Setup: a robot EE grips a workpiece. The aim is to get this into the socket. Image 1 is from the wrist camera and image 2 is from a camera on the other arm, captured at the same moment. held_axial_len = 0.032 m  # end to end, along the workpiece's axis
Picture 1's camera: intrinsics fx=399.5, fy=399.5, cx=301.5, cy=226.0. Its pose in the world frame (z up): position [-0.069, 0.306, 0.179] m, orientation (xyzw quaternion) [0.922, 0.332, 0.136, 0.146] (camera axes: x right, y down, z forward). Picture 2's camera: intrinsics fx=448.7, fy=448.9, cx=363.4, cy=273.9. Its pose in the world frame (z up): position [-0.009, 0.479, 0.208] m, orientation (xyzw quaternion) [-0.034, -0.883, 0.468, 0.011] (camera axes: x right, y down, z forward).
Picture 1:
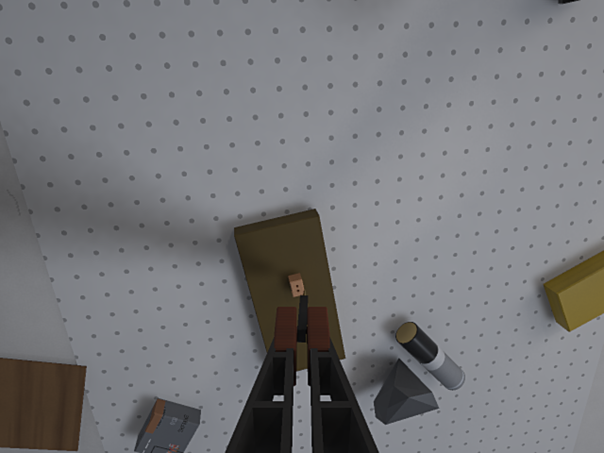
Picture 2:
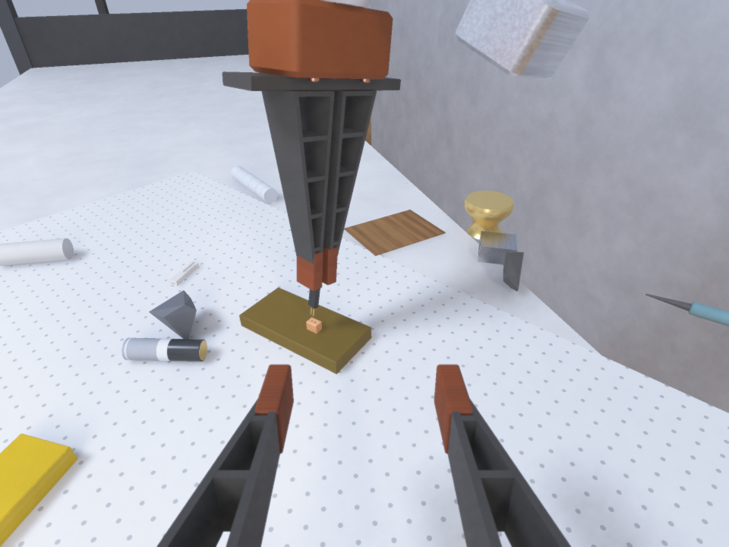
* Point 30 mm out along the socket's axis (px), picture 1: x=308, y=326
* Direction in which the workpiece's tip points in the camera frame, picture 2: [-0.14, 0.88, 0.46]
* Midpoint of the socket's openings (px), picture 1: x=297, y=288
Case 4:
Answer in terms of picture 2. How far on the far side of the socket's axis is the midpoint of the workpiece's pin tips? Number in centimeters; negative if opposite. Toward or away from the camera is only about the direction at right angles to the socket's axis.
-0.25
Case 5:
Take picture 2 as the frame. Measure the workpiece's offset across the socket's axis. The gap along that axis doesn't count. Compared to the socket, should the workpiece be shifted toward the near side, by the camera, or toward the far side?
Toward the far side, 2.5 mm.
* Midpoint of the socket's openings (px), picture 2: x=313, y=321
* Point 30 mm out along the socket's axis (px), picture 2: x=310, y=284
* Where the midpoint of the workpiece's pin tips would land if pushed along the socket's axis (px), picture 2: x=313, y=323
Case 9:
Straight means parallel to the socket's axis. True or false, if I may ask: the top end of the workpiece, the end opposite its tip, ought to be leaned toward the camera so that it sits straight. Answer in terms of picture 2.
True
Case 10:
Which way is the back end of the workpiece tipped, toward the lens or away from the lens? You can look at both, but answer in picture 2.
Away from the lens
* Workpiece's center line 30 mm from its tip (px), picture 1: x=301, y=332
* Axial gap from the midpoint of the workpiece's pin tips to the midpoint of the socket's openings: 0.76 cm
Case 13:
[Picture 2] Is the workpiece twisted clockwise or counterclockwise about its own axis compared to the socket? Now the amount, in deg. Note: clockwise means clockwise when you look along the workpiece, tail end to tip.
Can't tell exactly from this view: somewhere between 39 degrees clockwise and 5 degrees clockwise. I'd look again from closer, or from another side.
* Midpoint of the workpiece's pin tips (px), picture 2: x=312, y=314
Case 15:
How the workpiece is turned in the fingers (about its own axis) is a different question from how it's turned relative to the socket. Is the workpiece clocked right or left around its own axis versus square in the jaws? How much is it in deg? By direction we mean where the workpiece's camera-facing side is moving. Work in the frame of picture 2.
Unclear from this view: probably between 19 degrees left and 15 degrees right. I'd look again from closer, or from another side.
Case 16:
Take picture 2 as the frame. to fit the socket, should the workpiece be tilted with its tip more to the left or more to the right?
right
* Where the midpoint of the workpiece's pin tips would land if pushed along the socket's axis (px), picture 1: x=301, y=285
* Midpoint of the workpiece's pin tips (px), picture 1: x=304, y=293
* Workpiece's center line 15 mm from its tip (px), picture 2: x=314, y=294
